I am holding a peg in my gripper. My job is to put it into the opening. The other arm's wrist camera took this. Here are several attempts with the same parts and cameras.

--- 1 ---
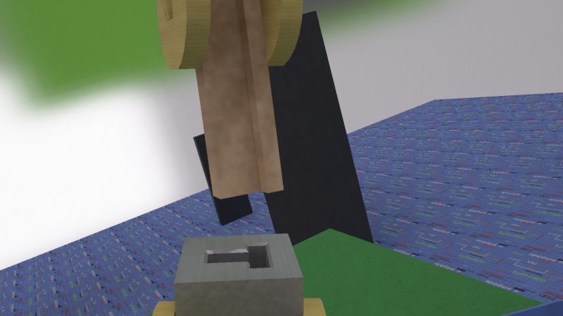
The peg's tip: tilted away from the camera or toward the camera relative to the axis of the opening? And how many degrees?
toward, 5°
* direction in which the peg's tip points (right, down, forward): [0.13, 0.99, 0.10]
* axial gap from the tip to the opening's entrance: 11.4 mm

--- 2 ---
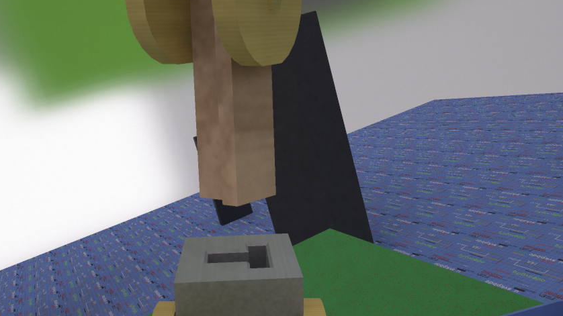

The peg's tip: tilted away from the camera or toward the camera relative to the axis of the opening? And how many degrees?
toward, 5°
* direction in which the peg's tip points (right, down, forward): [0.04, 0.99, 0.10]
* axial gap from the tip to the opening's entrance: 12.0 mm
